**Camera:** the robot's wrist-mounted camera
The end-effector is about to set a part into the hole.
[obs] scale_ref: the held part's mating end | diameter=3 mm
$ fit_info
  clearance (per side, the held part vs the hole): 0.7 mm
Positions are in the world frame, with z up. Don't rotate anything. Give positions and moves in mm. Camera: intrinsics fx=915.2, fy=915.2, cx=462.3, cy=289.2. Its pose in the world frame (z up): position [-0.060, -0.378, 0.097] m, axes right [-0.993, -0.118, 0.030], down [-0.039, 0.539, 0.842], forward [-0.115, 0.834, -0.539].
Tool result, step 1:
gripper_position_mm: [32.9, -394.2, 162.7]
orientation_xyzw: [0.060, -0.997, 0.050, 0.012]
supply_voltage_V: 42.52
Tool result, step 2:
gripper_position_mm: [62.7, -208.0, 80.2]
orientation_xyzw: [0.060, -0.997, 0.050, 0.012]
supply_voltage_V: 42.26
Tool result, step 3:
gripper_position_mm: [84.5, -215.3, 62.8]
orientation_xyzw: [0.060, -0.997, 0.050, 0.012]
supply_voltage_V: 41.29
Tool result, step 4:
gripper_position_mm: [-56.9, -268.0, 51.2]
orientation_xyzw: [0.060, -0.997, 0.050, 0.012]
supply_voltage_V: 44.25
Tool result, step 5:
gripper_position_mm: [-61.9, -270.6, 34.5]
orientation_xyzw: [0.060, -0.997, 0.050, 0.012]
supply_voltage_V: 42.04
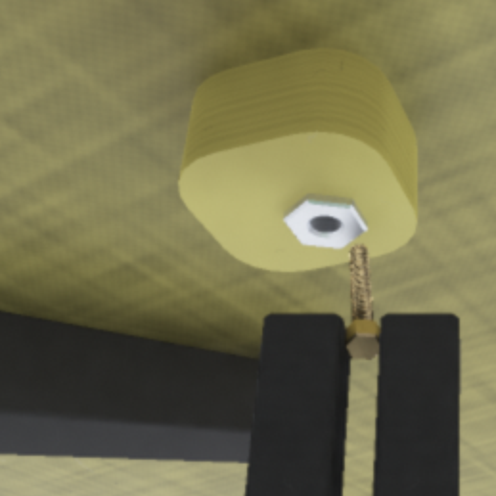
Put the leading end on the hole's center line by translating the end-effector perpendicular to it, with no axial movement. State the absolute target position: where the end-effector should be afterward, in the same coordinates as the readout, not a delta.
[-57.0, -275.5, 34.5]
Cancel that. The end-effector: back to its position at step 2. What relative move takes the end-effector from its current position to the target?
[124.6, 62.6, 45.7]
